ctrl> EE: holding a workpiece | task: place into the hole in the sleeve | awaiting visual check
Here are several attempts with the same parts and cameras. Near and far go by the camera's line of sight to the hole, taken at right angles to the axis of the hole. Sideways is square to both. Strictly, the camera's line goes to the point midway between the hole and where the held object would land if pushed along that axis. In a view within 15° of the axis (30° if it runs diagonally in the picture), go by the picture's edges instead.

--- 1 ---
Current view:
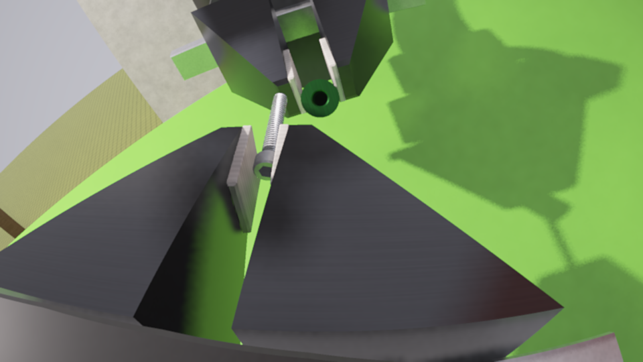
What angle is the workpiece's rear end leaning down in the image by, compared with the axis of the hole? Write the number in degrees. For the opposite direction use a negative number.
33

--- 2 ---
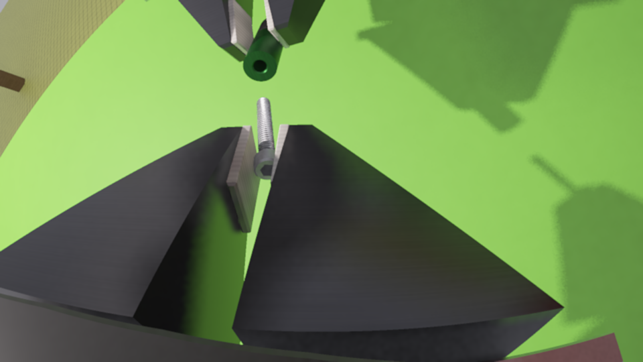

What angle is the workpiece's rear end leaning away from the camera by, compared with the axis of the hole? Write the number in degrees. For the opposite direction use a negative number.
-7

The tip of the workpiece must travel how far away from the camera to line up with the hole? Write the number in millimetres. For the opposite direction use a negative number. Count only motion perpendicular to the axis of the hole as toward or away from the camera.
-2.5

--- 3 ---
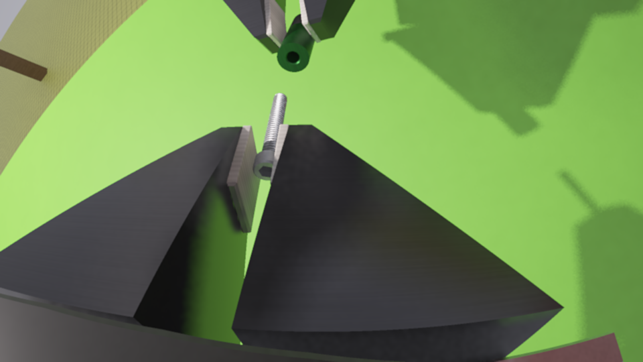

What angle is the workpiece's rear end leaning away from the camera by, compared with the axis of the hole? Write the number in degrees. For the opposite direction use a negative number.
-2

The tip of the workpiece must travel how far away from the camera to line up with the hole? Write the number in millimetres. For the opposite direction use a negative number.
-1.7

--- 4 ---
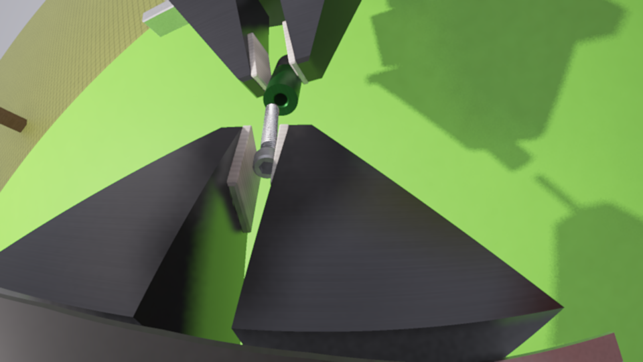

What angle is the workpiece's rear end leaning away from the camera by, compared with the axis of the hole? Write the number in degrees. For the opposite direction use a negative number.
-3

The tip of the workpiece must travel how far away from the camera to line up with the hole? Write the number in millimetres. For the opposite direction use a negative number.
0.4

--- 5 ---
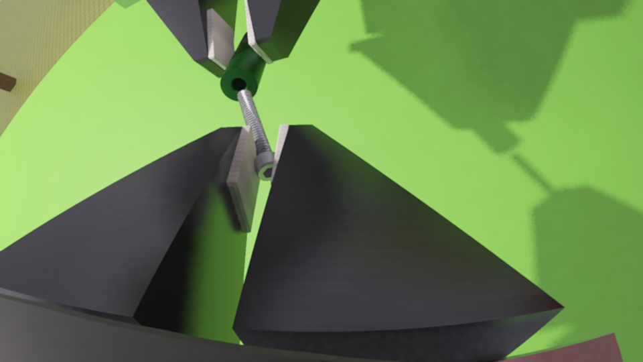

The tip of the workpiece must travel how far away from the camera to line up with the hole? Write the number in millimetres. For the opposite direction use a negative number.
-0.7

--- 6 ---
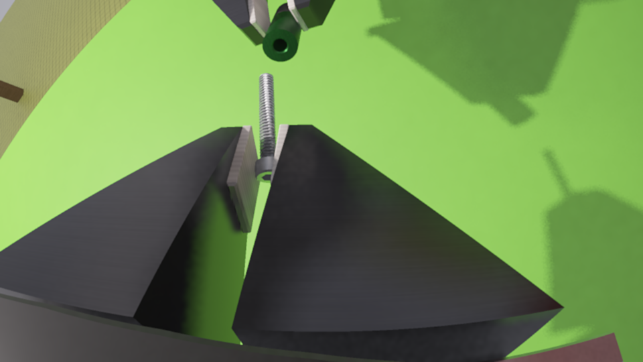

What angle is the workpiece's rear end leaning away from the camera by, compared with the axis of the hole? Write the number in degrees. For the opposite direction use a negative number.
18

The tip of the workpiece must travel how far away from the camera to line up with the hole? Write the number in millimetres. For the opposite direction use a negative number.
-2.9
